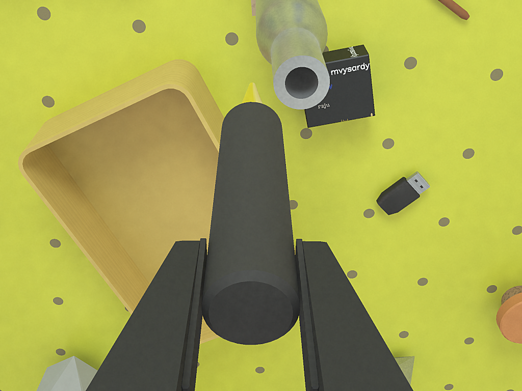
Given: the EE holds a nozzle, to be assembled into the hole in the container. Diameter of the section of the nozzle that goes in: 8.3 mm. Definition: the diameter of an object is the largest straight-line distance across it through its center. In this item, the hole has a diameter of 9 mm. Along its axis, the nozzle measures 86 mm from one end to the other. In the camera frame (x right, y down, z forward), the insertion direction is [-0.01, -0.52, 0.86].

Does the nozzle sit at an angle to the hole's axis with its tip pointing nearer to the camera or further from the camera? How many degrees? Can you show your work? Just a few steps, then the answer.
If it were straight, the nozzle would be seen about 20° from end-on
It's seen about 20° from end-on
Its back end leans 20 - 20 = 0°
Answer: 0°

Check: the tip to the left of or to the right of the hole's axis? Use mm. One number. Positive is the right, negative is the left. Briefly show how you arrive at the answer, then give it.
Tip at (252, 85), hole at (301, 83)
Gap along the axis ≈ 7.8 mm
Pushed straight in, it lands at (252, 75)
Its miss has a component of 48.3 px to the left
Scale that way ≈ 3.75 px/mm
Offset = 48.3 / 3.75 = 12.9 mm
Answer: -12.9

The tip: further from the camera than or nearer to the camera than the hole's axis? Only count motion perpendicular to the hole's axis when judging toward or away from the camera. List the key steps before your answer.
Tip at (252, 85), hole at (301, 83)
Gap along the axis ≈ 7.8 mm
Pushed straight in, it lands at (252, 75)
Its miss has a component of 13.0 px nearer to the camera
Scale that way ≈ 3.59 px/mm
Offset = 13.0 / 3.59 = 3.6 mm
Answer: nearer

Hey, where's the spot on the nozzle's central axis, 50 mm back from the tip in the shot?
(251, 181)

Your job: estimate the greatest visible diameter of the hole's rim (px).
34 px

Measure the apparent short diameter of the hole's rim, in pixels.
31 px

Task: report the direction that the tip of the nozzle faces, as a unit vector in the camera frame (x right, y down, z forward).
[-0.01, -0.52, 0.86]

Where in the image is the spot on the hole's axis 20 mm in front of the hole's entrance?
(307, 111)
